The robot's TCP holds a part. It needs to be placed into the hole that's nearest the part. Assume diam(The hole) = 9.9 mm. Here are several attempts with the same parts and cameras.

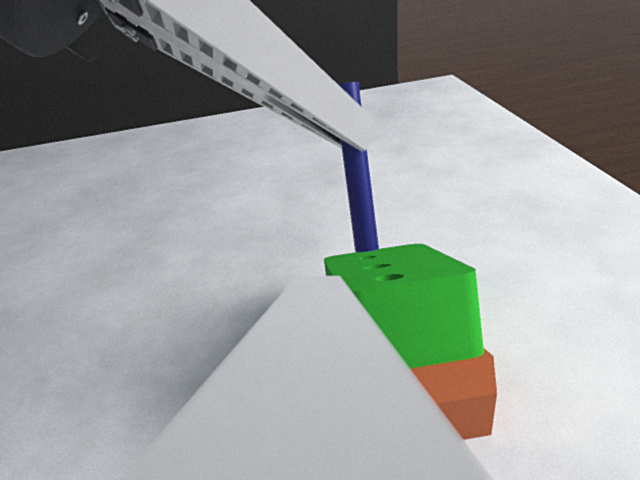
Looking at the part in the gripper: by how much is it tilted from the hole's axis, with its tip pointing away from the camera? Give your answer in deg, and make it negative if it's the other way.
0

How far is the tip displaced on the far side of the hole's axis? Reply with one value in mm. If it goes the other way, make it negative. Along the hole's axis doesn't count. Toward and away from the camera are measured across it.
-2

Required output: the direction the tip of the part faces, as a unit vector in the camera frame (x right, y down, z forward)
[0.13, 0.98, 0.13]

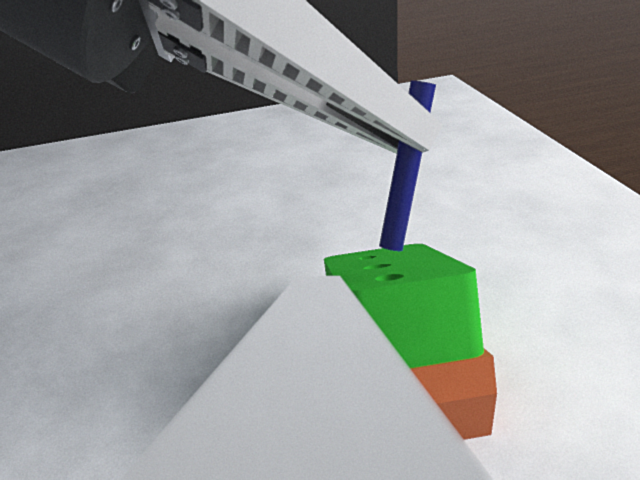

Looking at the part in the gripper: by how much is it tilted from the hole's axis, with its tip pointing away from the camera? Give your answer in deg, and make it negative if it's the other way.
3

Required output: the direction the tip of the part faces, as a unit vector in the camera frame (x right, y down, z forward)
[-0.16, 0.96, 0.21]

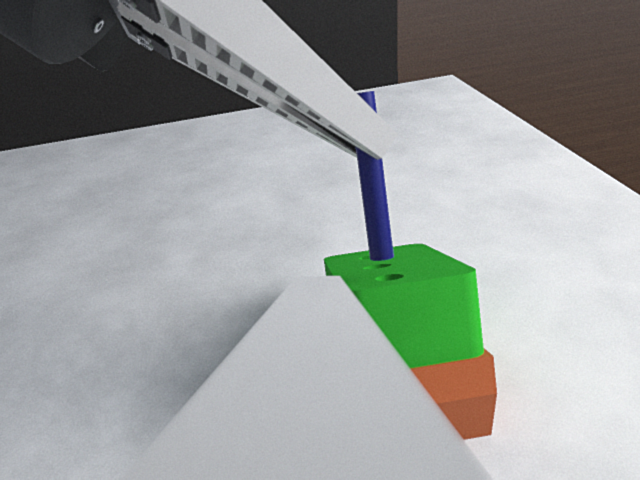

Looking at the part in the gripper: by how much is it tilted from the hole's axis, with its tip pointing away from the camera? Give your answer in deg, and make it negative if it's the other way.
4

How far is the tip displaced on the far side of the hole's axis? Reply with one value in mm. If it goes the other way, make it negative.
0

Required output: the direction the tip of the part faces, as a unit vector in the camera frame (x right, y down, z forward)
[0.14, 0.97, 0.20]

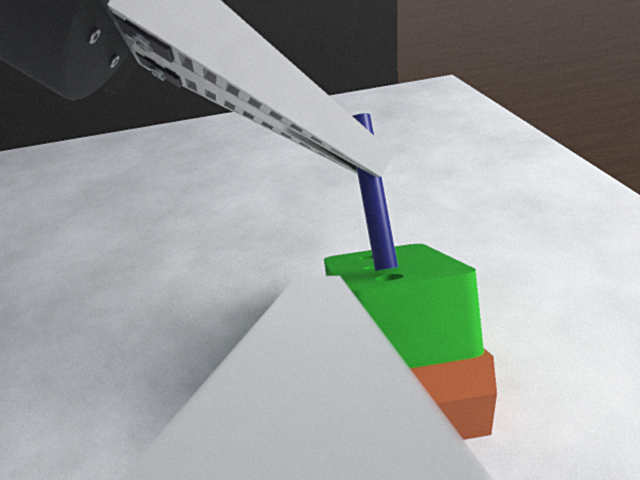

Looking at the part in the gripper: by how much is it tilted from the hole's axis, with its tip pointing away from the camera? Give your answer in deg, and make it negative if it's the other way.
-11

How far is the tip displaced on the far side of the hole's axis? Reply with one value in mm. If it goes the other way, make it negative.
4

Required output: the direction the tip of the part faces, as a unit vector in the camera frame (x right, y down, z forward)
[0.17, 0.98, -0.07]

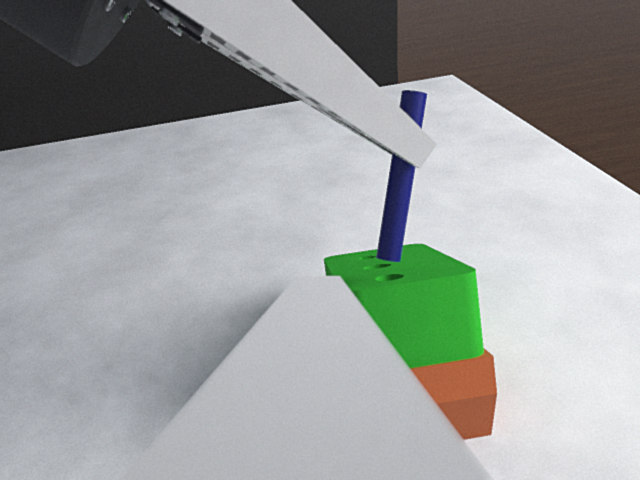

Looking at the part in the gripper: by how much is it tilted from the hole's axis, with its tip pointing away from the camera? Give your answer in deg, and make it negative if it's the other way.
-2

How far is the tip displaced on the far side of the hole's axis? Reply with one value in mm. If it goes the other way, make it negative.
-4

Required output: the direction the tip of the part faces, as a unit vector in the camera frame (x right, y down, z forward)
[-0.14, 0.98, 0.12]
